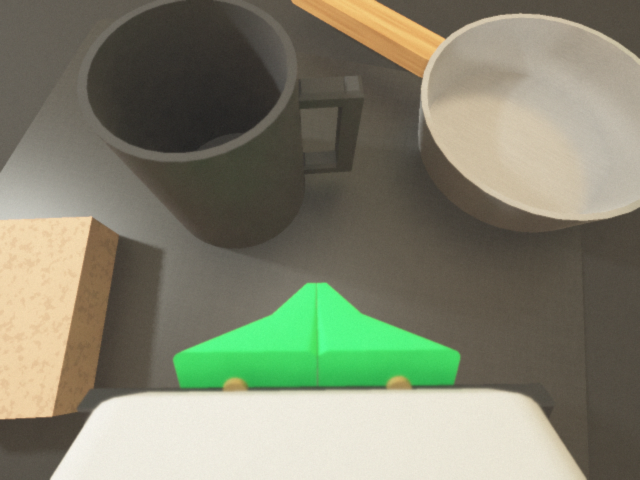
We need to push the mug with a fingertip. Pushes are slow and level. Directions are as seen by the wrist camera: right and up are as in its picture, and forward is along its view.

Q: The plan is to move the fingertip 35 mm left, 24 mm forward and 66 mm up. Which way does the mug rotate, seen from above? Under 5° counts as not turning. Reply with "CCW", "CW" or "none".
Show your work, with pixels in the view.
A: The push goes from [316, 297] to [235, 133].
In the view, it goes mostly up.
The center of mass is at [235, 149]. Projected to the push's height, it's at [218, 104].
The push's line passes through the center of mass.
Pushing up, through the center of mass, slides it with almost no turn.
Answer: none

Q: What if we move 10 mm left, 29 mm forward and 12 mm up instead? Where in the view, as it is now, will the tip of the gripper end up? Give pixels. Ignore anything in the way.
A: [294, 260]

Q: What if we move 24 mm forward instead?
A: [317, 288]
